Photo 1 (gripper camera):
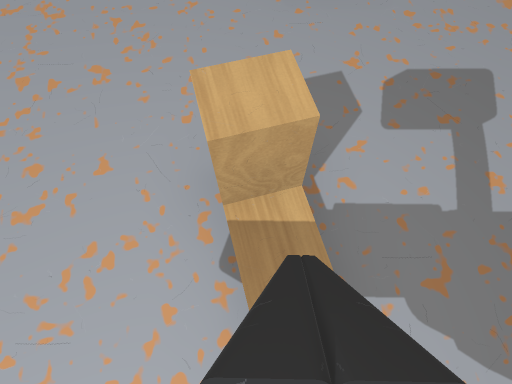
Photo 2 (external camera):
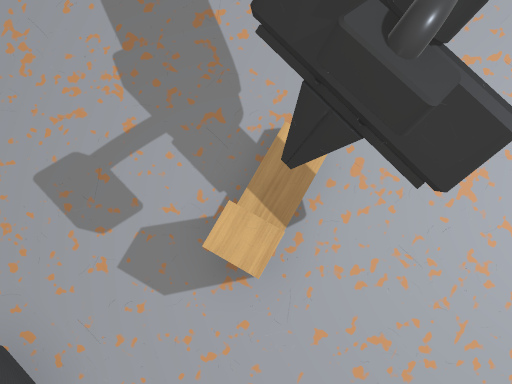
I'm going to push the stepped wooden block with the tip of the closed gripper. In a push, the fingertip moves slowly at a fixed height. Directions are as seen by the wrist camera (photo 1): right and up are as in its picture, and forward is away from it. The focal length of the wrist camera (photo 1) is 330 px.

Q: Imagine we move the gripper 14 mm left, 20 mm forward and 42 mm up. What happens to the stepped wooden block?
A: It slides along with almost no turn.
